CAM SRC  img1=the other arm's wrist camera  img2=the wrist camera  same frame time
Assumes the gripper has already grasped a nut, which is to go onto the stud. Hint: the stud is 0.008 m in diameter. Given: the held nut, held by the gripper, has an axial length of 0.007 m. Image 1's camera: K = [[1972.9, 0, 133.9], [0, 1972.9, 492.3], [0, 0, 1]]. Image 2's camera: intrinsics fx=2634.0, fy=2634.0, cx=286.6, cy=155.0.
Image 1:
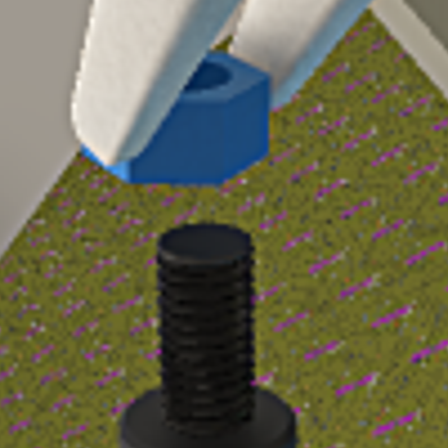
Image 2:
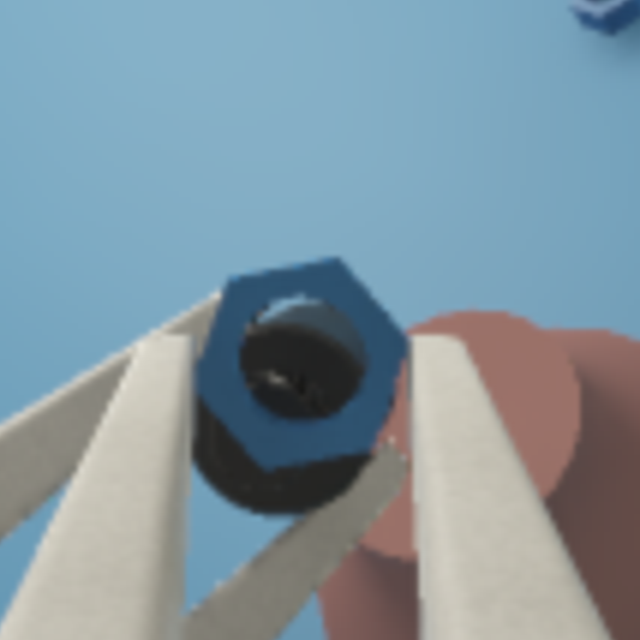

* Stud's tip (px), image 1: [205, 240]
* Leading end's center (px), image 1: [175, 157]
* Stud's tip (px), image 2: [263, 435]
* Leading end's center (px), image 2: [303, 358]
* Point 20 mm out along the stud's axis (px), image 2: [238, 459]
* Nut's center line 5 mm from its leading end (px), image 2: [301, 362]
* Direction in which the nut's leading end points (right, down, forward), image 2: [0.03, 0.02, 1.00]
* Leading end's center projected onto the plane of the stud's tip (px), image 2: [307, 355]
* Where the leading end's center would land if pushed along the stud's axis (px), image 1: [177, 211]
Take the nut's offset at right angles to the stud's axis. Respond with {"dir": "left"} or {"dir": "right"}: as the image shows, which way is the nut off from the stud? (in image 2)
{"dir": "right"}
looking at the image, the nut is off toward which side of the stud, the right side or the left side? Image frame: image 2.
the right side
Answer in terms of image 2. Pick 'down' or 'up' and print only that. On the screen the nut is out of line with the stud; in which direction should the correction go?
down
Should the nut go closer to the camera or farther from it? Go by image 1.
Closer
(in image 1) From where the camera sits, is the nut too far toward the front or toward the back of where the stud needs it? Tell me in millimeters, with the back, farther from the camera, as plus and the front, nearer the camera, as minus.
+6.1 mm
